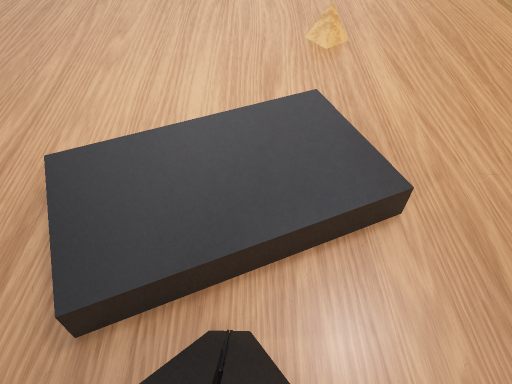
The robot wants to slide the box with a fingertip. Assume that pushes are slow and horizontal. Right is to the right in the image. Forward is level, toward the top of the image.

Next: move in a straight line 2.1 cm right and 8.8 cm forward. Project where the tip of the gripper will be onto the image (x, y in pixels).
[273, 182]

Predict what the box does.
It slides, and turns counterclockwise by about 20° (seen from above).
